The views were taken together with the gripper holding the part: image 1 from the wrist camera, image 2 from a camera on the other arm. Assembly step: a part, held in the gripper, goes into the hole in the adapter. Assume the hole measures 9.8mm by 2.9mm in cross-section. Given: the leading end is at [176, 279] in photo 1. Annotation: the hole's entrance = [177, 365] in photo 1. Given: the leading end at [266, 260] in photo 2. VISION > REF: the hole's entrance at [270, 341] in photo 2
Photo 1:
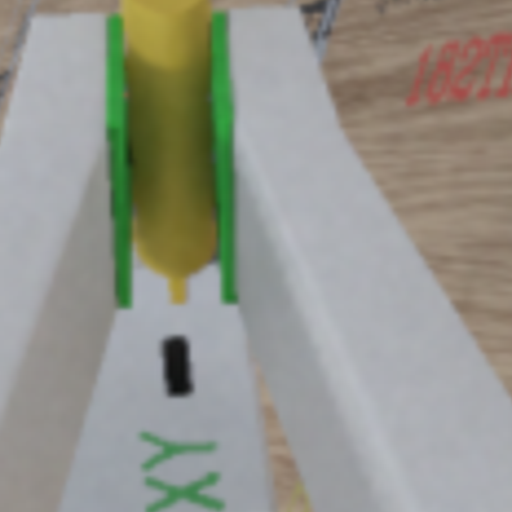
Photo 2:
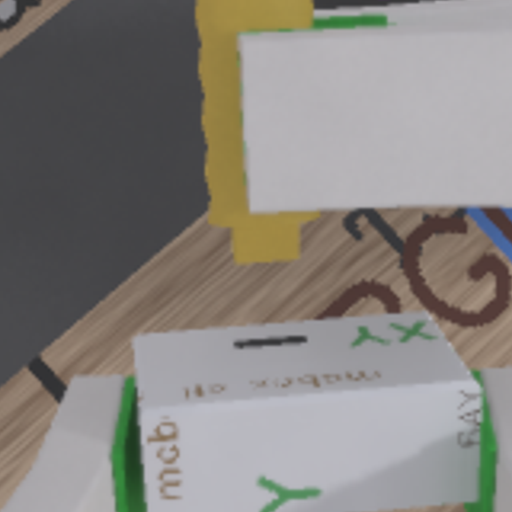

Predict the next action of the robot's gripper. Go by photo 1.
It's lined up and straight, so guide it straight in.

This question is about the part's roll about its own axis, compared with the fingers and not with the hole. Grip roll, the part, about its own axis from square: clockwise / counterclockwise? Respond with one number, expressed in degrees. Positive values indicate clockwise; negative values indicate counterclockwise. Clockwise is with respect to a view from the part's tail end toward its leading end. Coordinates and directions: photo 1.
-2
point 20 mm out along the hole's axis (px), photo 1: [171, 208]
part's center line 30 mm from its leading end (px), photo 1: [166, 22]
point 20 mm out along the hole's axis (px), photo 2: [263, 194]
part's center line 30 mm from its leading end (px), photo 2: [255, 25]
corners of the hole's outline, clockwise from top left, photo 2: [232, 341], [305, 335], [308, 342], [234, 348]
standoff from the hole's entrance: 11.2 mm
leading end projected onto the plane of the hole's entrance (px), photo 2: [270, 341]
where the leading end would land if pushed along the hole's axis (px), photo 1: [179, 365]
